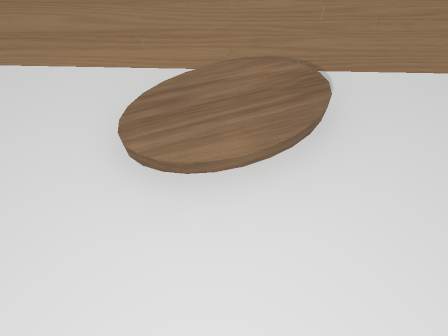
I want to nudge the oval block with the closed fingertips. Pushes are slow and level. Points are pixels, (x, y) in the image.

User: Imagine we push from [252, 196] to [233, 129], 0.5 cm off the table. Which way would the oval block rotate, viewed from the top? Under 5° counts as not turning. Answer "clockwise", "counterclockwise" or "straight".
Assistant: straight
